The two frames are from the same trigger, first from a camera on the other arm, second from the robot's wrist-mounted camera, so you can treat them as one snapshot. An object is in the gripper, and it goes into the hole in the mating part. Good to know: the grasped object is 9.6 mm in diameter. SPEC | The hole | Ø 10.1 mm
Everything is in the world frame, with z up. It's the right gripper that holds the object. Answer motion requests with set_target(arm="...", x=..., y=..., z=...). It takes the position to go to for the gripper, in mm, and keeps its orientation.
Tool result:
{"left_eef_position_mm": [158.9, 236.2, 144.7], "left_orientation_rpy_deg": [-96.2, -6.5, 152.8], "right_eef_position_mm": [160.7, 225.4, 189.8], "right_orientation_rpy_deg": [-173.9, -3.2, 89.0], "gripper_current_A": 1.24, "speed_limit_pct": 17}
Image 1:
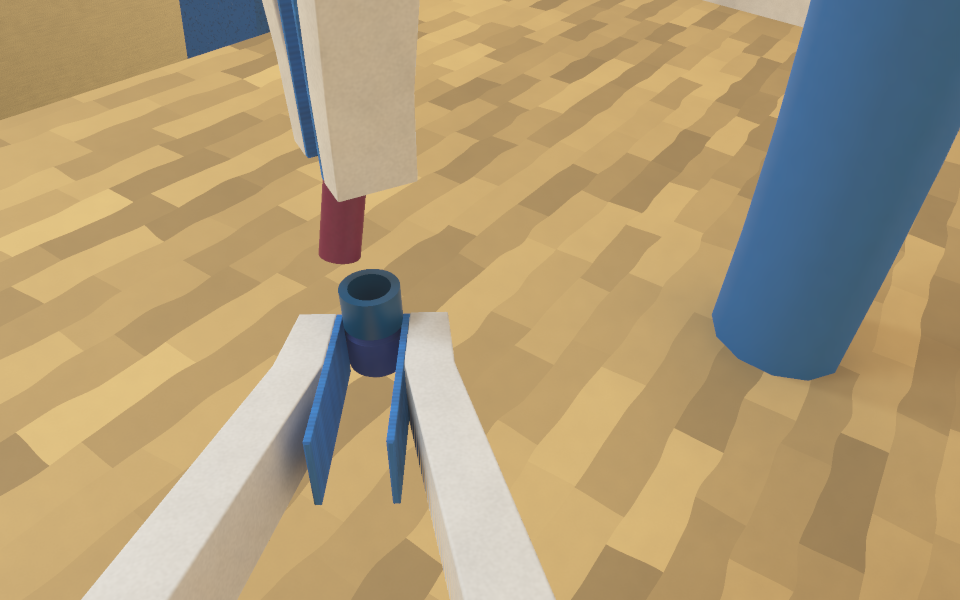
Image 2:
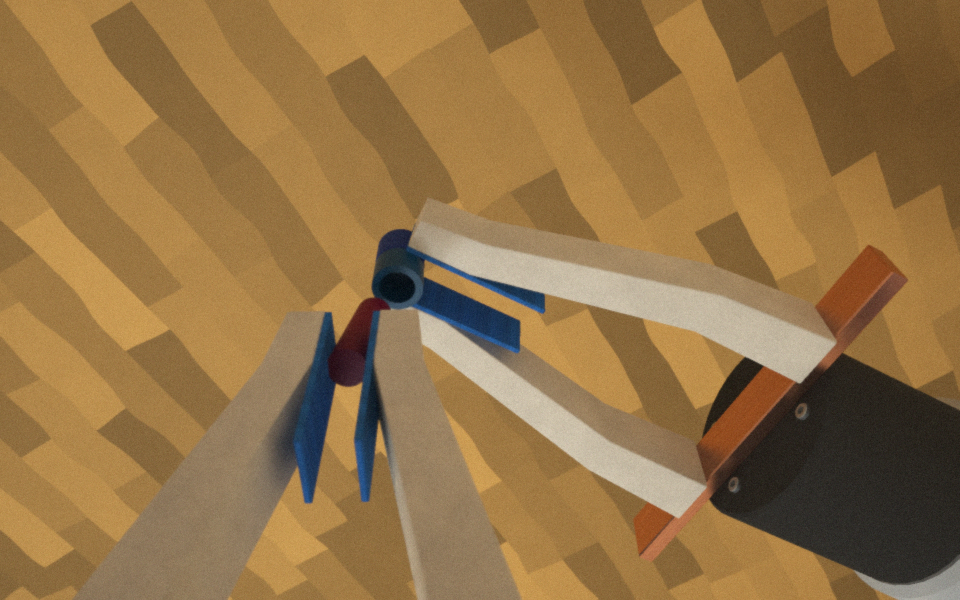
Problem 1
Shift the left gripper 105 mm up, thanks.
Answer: set_target(arm="left", x=158.9, y=236.2, z=249.7)
